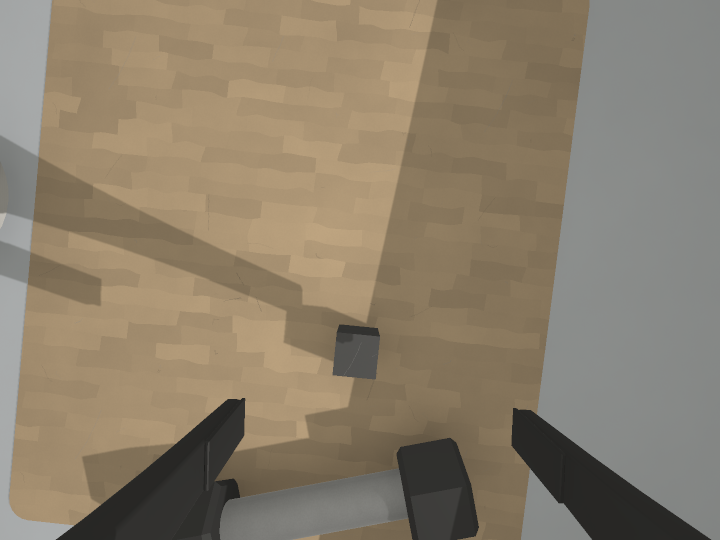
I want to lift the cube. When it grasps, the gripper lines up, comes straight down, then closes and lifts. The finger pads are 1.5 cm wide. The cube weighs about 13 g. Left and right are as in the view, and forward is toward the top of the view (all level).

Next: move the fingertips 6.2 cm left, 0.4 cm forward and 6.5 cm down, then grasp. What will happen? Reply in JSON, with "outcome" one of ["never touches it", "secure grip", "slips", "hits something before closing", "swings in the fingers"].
{"outcome": "hits something before closing"}
